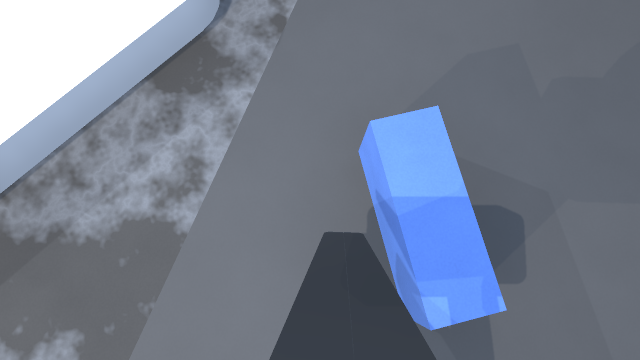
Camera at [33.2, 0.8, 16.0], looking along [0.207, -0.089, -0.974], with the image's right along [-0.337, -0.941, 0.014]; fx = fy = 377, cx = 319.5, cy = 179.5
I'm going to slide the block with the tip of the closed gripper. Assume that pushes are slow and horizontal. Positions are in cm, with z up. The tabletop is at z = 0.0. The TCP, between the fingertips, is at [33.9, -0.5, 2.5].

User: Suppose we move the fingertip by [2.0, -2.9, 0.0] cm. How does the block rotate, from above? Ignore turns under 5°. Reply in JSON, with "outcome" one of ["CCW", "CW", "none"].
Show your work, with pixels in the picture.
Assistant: The push goes from [342, 236] to [396, 159].
In the picture, it goes mostly up.
The center of mass is at [420, 217]. Projected to the push's height, it's at [425, 214].
The push's line passes left of the center of mass.
Pushing up, left of the center of mass, turns it clockwise.
Answer: {"outcome": "CW"}

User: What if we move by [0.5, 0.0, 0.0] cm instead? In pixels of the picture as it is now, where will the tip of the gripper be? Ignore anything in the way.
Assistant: [337, 222]

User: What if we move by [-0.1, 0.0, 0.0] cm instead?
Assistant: [343, 238]

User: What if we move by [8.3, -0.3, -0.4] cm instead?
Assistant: [278, 44]

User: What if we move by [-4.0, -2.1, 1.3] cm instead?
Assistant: [456, 333]

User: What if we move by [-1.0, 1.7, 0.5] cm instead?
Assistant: [306, 281]

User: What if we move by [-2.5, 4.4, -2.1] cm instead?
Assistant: [254, 340]
